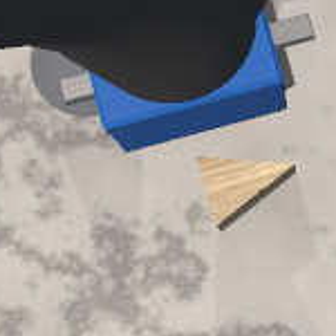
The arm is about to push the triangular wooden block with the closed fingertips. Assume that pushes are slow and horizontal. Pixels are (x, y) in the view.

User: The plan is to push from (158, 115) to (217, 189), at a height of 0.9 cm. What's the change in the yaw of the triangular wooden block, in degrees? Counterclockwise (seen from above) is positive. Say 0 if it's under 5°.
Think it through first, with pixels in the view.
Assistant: In the view, it goes mostly down.
The center of mass is at (237, 186).
The push's line passes left of the center of mass.
Pushing down, left of the center of mass, turns it counterclockwise.
Answer: 42
